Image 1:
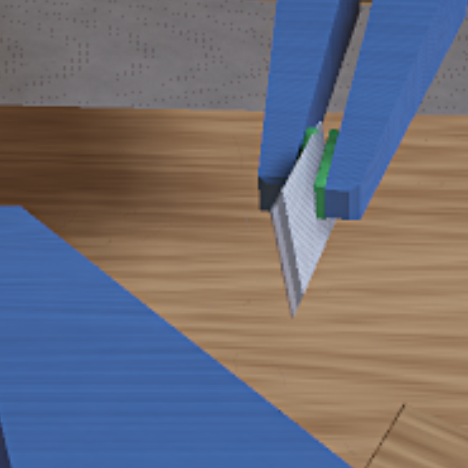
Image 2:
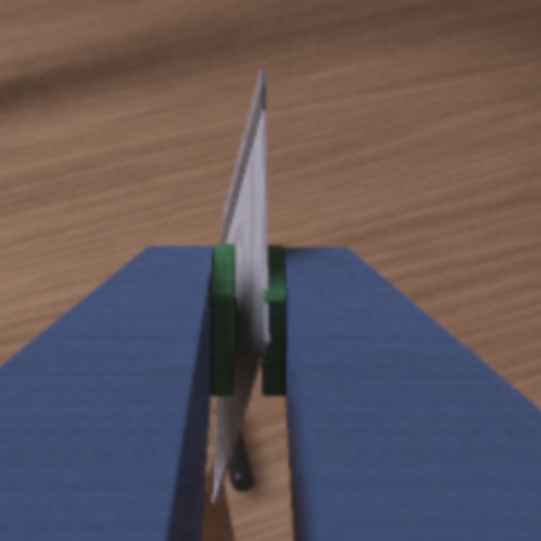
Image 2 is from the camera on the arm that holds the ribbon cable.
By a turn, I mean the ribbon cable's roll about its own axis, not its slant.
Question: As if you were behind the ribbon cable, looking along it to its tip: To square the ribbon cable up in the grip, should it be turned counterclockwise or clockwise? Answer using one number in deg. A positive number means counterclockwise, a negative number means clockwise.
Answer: 13
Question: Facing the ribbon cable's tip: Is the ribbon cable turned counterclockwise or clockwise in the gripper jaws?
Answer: counterclockwise
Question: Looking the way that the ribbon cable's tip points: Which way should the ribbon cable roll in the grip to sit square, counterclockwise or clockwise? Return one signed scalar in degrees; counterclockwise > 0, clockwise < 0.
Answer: 13
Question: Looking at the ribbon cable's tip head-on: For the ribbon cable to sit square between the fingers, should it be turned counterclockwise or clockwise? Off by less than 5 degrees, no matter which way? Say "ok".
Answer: clockwise
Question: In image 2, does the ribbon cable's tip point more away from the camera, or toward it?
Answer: away
